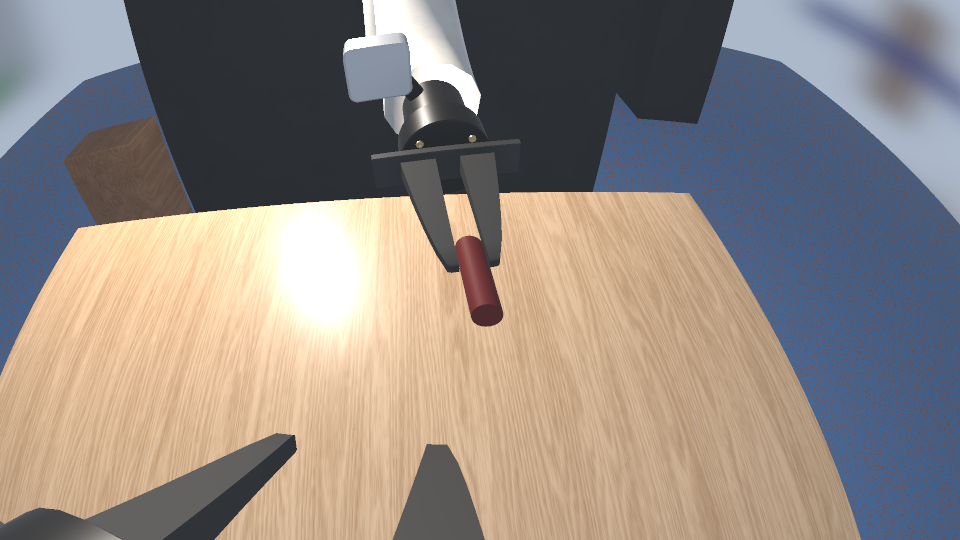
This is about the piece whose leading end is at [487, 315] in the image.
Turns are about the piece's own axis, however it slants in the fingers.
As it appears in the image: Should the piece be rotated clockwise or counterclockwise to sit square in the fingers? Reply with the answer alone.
clockwise

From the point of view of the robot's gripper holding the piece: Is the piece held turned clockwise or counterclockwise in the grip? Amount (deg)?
clockwise, 21°

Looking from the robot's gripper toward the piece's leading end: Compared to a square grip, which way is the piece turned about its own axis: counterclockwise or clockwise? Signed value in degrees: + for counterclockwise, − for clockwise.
-21

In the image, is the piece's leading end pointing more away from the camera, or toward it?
toward
